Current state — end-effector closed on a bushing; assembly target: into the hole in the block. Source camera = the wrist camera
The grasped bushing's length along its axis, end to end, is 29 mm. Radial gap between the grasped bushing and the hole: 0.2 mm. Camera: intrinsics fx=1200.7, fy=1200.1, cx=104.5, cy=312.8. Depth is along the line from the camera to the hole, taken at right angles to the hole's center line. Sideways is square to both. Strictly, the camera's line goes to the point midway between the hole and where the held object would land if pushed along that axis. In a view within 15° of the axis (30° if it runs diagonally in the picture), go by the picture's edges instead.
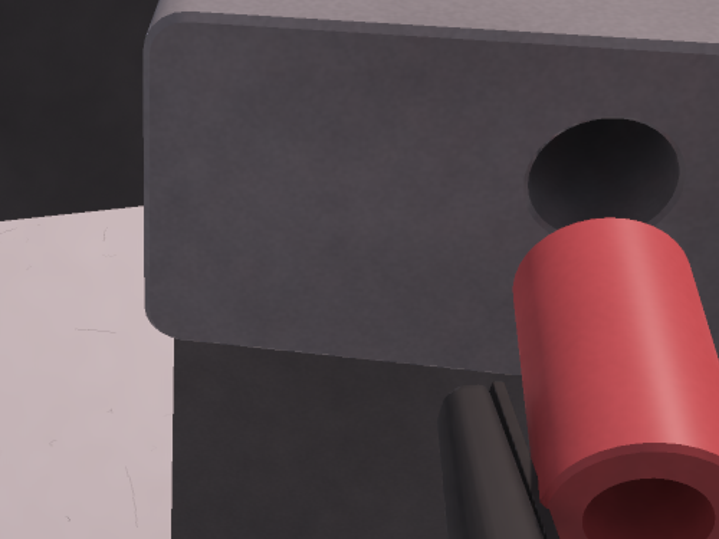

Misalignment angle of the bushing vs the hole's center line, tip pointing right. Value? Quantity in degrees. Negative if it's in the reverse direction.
0

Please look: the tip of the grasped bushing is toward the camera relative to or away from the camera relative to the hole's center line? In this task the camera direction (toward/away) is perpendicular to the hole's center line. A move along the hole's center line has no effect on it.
toward

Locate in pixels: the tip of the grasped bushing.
(600, 286)

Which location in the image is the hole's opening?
(602, 182)

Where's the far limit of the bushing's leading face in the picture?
(614, 348)

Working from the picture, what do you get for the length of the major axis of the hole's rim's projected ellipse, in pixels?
153 px

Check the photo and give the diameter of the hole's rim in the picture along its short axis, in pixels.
117 px

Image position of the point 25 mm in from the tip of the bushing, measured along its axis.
(640, 484)

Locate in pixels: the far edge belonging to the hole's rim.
(614, 238)

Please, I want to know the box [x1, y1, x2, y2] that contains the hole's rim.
[528, 120, 679, 240]

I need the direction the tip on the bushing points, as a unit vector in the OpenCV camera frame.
[0.19, -0.62, 0.76]

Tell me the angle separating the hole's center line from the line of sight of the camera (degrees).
34°

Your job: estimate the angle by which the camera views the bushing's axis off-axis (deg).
38°

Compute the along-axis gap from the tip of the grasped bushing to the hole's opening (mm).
26.0 mm

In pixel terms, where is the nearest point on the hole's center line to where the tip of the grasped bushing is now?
(637, 331)

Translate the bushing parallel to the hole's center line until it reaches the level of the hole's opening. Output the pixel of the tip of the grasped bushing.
(571, 142)
